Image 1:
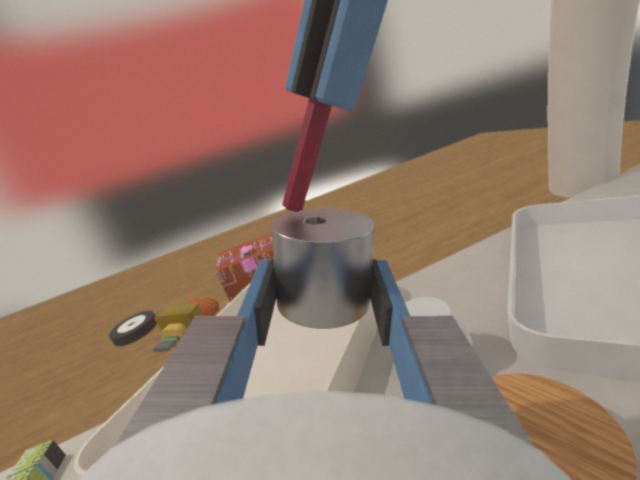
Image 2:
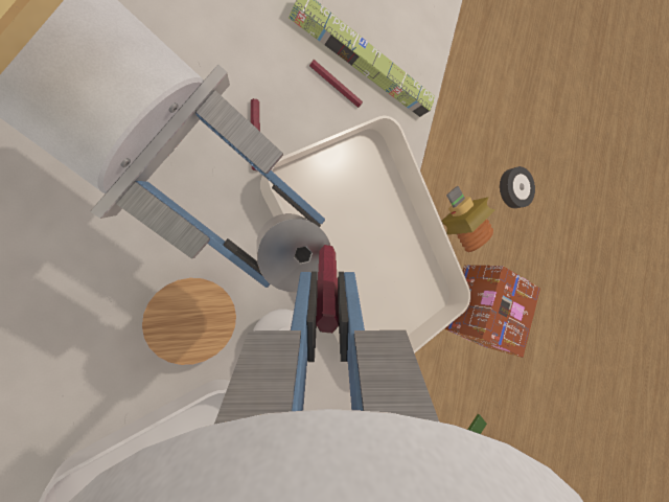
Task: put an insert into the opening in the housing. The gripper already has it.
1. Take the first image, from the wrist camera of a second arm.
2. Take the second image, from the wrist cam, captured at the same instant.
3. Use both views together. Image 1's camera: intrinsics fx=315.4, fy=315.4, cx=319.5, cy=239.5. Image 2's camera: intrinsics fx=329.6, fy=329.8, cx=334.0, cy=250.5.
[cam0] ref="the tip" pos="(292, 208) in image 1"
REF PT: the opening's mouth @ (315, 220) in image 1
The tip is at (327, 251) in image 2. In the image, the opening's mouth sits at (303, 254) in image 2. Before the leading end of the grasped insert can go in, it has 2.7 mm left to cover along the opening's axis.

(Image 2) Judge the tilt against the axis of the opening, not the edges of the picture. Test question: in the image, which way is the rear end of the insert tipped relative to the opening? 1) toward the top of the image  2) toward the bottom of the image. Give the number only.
2
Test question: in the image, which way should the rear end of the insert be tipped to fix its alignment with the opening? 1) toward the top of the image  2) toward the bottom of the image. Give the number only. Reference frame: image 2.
1
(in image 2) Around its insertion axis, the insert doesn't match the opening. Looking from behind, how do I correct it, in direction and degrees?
Counter-clockwise by 17°
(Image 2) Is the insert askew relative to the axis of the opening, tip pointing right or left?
right
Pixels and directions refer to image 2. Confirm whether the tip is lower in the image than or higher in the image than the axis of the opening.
higher
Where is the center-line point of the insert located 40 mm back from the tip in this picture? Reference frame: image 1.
(319, 108)
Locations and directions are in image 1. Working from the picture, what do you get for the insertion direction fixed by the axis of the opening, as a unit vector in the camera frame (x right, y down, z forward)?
[0.01, 0.93, 0.37]
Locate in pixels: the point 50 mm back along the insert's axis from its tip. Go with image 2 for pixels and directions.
(327, 300)
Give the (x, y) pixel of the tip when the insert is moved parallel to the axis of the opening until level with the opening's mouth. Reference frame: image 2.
(326, 250)
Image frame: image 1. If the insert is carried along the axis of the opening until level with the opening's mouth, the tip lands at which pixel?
(292, 214)
